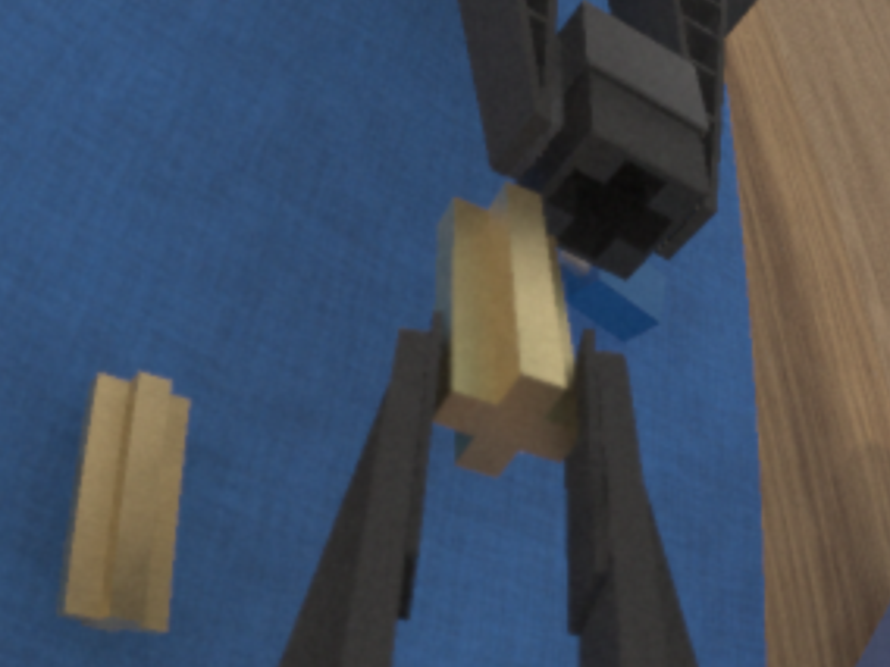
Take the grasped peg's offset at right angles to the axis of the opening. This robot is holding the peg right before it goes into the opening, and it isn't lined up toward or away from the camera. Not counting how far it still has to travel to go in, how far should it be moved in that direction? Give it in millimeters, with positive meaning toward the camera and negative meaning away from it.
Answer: -2.0 mm
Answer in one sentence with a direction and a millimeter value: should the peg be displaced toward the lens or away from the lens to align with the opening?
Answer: It should be displaced 2.0 mm away from the lens.
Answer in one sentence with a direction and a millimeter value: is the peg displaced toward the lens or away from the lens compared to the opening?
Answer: It is displaced 2.0 mm toward the lens.
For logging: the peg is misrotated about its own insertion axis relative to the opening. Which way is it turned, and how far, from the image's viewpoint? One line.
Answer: counterclockwise 4 degrees
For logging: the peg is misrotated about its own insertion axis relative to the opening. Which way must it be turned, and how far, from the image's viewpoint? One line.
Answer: clockwise 4 degrees
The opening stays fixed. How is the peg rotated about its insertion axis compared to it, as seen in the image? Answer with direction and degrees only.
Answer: counterclockwise 4 degrees
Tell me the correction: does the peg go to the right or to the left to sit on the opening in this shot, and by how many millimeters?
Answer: To the right, 17.3 millimeters
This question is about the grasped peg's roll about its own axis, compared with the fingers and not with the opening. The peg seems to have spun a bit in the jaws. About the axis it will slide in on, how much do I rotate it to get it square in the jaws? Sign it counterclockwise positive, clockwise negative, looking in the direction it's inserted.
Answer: 19°
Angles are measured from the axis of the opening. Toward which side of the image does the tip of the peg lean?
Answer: Left
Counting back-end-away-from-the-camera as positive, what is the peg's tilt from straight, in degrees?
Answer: -7 degrees
